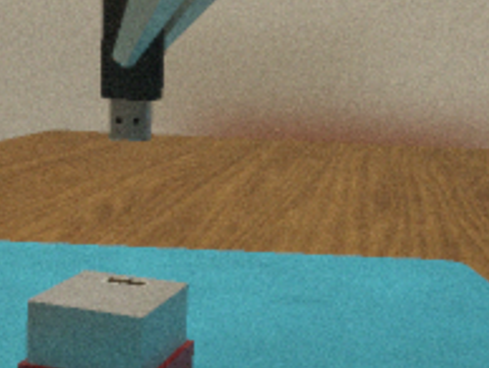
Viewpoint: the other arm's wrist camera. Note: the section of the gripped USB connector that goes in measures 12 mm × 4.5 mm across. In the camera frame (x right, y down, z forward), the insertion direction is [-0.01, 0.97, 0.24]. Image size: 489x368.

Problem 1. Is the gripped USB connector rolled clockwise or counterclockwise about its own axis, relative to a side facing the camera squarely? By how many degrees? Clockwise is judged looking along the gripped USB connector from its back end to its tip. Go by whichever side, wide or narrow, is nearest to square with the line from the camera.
Hard to tell from this view: probably between 29.0° clockwise and 1.0° counterclockwise. I'd look again from closer, or from another side.
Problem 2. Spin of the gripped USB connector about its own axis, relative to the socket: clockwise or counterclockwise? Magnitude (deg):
Unclear from this view: somewhere between 18.0° clockwise and 12.0° counterclockwise. A closer look or another angle would help.
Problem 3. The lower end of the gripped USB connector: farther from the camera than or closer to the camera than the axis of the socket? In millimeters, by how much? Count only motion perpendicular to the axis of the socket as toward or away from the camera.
Can't tell exactly from this view: somewhere between 8.0 mm closer and 5.0 mm farther. I'd look again from closer, or from another side.
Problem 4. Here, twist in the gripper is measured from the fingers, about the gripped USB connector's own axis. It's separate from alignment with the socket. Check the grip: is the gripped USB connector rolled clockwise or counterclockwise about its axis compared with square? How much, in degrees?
Hard to tell from this view: probably between 20.0° clockwise and 9.0° counterclockwise. A closer look or another angle would help.
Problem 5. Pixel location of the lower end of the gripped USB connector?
x=129, y=139
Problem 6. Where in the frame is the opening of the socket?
x=125, y=281
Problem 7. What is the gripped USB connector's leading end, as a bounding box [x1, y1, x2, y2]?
[108, 138, 151, 141]
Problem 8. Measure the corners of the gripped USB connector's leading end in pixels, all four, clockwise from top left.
x=108, y=139, x=114, y=138, x=151, y=140, x=146, y=141
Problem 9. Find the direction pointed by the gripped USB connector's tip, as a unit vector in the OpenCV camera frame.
[-0.01, 0.97, 0.24]
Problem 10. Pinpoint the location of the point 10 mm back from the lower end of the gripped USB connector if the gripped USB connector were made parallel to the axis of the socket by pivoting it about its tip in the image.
x=131, y=105
